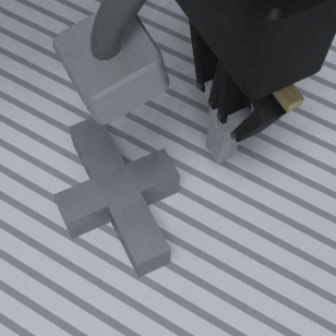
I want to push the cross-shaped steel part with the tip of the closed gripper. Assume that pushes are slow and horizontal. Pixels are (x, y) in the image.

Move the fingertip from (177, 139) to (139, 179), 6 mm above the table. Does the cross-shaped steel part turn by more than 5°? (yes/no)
yes
